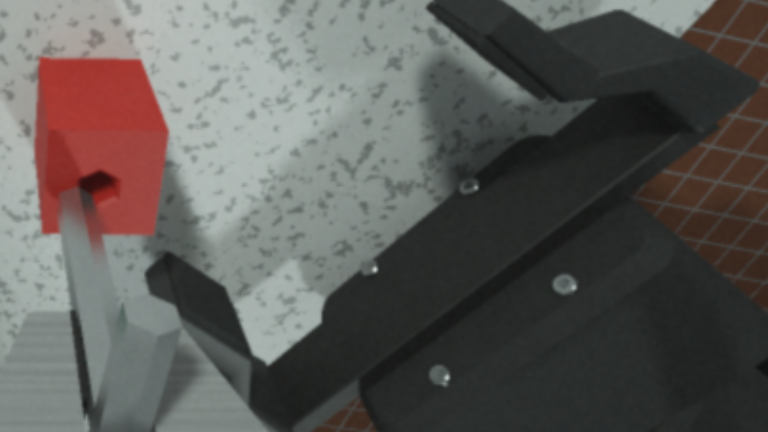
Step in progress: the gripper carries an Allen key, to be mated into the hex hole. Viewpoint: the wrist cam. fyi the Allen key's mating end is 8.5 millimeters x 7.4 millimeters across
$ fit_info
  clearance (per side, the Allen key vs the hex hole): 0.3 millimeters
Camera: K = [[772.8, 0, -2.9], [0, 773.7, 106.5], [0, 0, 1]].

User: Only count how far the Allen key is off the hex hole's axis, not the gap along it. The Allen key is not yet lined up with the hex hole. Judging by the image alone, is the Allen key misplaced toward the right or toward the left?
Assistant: Toward the left

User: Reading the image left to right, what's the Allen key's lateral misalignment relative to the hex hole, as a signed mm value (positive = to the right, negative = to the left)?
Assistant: -5.6 mm

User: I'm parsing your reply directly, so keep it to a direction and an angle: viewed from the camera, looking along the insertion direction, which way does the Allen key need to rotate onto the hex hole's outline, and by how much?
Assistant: counterclockwise 7°

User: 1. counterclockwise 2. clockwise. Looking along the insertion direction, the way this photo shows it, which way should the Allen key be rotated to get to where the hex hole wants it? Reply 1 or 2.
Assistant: 1

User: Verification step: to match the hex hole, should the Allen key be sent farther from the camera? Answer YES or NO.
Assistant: NO

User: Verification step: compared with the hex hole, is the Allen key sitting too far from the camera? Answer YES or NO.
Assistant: YES

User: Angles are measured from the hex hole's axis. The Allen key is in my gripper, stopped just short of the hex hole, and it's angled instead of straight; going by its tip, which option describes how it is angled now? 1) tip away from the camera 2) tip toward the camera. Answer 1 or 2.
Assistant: 1
